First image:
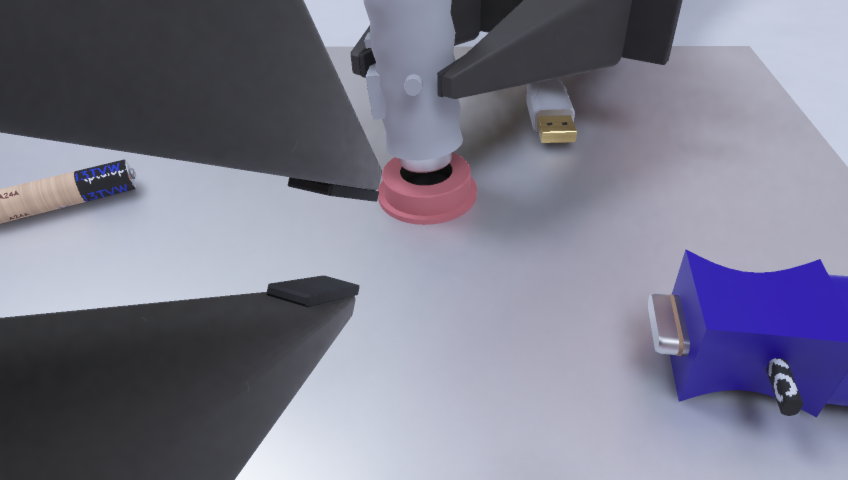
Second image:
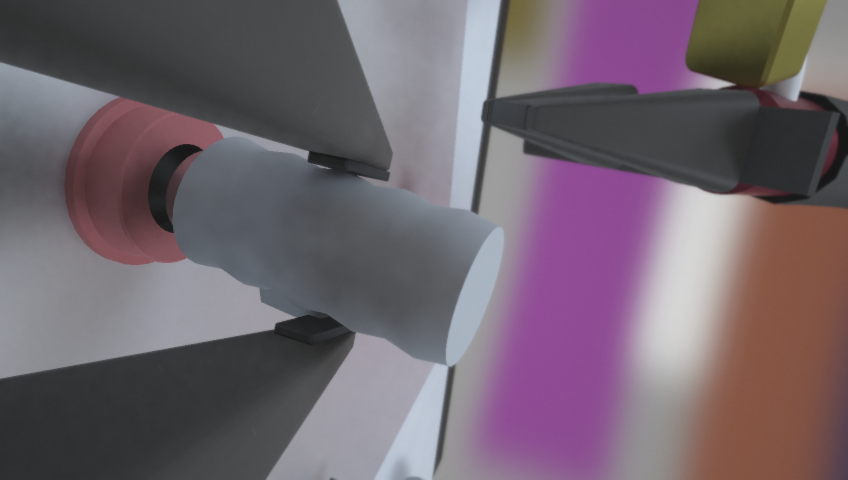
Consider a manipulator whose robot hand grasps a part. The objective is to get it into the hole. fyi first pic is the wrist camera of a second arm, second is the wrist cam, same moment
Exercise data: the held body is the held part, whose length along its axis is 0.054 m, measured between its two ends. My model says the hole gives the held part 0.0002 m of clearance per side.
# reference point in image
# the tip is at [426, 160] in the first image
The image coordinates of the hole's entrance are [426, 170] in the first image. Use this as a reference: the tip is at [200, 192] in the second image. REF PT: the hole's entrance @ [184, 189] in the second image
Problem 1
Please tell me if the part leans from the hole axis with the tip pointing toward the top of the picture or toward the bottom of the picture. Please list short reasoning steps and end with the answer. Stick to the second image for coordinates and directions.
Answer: Tip at [200, 192]
50 mm back along its center line: [451, 287]
If it were straight, that would be at [464, 255]
The difference has a component of 33.9 px toward the bottom of the picture
At about 6.54 px/mm, that's 33.9 / 6.54 = 5.2 mm
Its back end leans asin(5.2 / 50) = 6° that way, so its tip points toward the top of the picture
=> up

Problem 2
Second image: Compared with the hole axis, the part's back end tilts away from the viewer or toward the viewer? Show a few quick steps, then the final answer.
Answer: If it were straight, the part would be seen about 51° from end-on
It's seen about 48° from end-on
Its back end leans 51 - 48 = 3° toward the viewer, so its tip points away from the viewer
=> toward
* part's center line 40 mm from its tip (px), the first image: [411, 29]
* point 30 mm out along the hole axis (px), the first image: [421, 81]
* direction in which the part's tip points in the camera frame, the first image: [0.10, 0.83, 0.55]
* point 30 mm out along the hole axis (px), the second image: [329, 223]
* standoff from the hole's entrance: 3.7 mm
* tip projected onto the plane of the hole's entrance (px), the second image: [184, 188]
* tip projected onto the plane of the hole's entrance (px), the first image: [426, 170]
